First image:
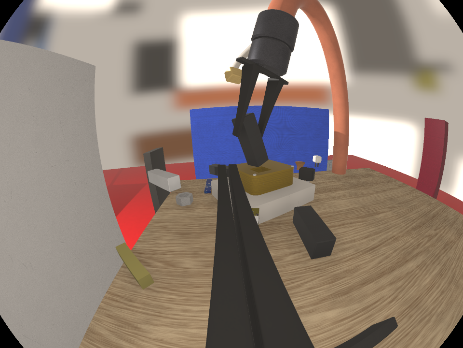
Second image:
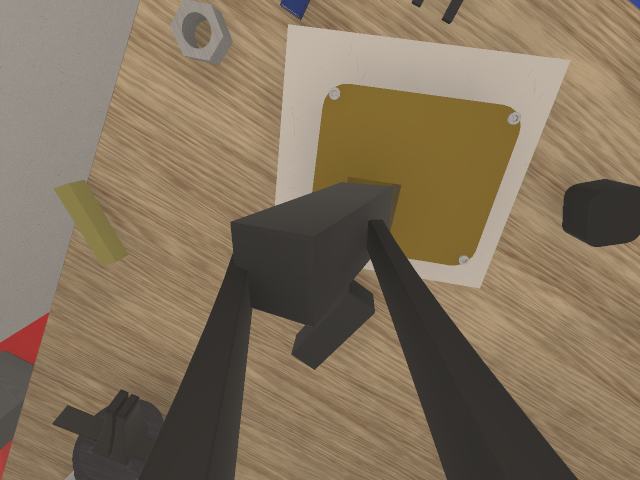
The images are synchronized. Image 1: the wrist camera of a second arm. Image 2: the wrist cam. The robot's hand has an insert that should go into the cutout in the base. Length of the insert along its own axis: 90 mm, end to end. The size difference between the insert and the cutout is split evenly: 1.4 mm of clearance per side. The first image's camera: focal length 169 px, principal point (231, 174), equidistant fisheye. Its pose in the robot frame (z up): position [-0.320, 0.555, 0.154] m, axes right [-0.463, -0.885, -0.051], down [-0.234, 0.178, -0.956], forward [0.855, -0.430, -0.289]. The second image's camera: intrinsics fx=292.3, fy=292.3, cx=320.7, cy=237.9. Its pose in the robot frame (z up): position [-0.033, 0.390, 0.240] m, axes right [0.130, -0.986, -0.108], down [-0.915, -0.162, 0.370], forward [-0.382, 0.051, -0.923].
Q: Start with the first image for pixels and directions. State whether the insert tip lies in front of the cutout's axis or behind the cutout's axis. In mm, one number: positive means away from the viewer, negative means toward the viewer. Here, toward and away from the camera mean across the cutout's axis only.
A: -1
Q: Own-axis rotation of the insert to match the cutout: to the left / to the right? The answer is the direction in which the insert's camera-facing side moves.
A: left
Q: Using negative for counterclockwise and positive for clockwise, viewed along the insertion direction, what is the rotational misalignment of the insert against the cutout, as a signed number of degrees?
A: -7°
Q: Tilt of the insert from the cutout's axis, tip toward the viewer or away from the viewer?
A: away
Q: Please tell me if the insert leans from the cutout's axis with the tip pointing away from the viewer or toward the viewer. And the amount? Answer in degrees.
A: away, 13°
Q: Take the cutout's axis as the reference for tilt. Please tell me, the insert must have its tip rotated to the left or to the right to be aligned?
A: To the left.
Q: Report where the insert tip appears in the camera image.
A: (258, 162)
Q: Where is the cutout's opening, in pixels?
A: (260, 169)
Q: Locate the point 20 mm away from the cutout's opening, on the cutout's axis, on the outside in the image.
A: (260, 158)
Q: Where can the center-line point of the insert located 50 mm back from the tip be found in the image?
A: (250, 137)
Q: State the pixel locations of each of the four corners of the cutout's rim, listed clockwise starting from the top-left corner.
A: (248, 168), (261, 166), (271, 169), (258, 172)
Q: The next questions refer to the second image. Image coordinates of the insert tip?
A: (365, 209)
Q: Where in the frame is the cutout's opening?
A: (369, 206)
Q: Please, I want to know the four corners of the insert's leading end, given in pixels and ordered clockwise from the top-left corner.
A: (344, 184), (390, 188), (386, 234), (342, 228)
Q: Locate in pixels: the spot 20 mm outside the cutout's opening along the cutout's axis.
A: (371, 216)
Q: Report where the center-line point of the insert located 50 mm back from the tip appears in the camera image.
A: (327, 235)
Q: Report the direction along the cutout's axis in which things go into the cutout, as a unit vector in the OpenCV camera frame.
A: [0.11, -0.37, 0.92]
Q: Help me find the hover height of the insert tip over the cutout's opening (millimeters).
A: 13 mm
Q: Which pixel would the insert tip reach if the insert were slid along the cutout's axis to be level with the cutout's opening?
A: (364, 203)
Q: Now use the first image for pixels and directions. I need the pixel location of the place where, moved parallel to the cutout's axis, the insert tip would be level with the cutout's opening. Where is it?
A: (258, 169)
